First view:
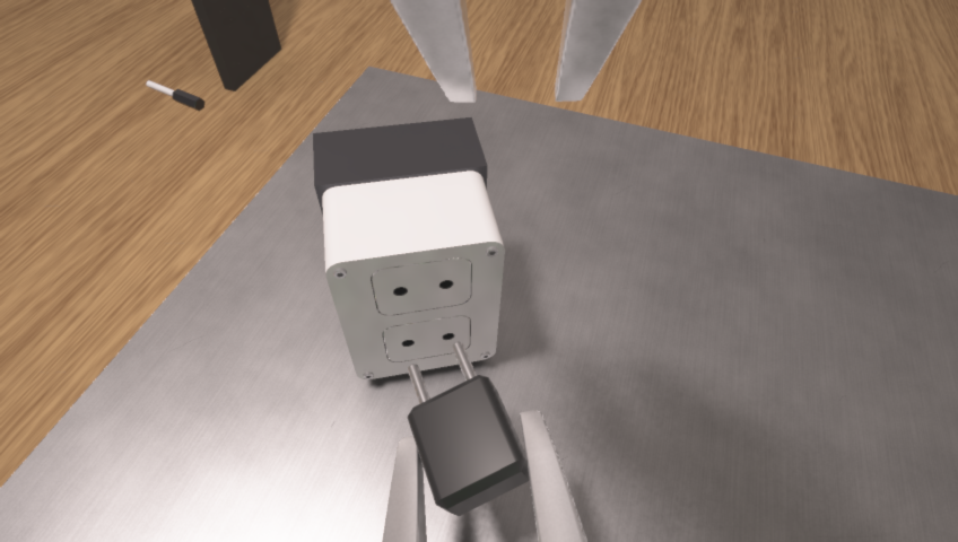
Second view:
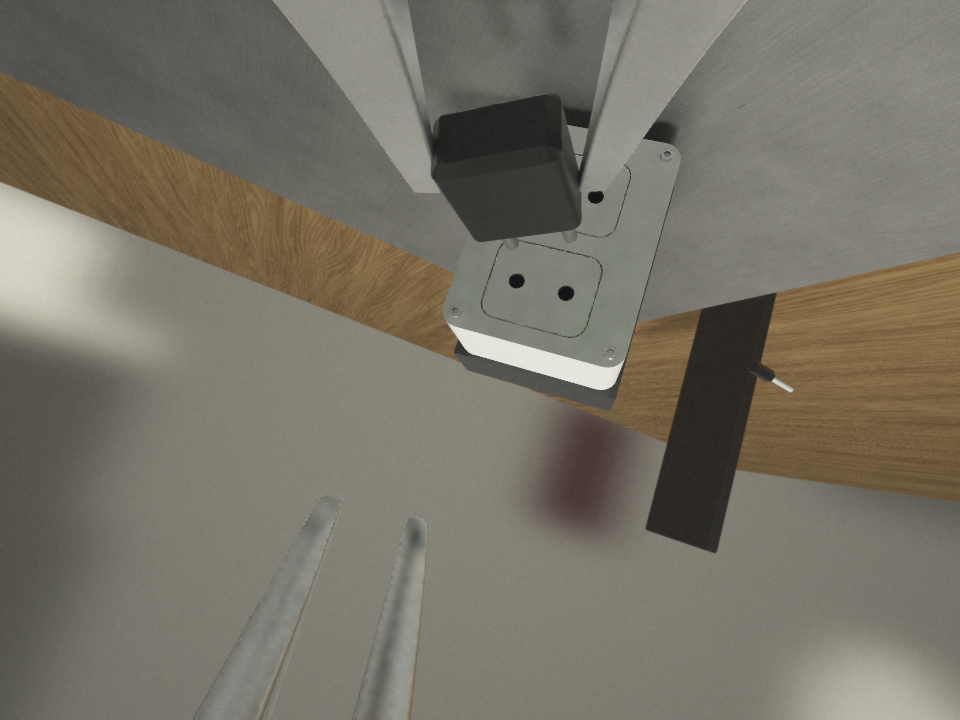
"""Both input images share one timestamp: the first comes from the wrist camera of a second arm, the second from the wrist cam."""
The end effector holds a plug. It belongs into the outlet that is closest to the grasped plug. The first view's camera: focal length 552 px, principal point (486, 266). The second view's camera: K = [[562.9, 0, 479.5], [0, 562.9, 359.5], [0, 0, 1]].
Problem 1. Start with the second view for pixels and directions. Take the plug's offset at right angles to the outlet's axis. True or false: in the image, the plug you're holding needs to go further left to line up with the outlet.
True
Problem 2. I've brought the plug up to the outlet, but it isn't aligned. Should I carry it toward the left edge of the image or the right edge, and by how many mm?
The left edge, 2 mm
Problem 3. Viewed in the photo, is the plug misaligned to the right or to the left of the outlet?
Right
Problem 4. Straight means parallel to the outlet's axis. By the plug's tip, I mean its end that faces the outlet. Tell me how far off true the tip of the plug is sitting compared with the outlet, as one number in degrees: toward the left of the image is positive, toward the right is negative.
-9°
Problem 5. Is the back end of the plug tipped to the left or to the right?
left
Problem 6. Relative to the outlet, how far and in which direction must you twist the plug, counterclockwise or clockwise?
Twist it 17° clockwise.
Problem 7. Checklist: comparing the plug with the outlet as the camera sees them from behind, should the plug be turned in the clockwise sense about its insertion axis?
Yes
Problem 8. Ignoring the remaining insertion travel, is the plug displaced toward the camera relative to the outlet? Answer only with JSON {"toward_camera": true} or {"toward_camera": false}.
{"toward_camera": false}
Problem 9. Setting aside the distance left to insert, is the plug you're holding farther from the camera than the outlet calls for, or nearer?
Farther
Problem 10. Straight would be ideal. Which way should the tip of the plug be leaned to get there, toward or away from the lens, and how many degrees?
Away from the lens, 3°
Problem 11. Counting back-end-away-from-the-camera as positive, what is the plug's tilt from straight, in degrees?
3 degrees
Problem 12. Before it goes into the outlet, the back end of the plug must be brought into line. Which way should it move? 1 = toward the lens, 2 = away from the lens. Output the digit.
1
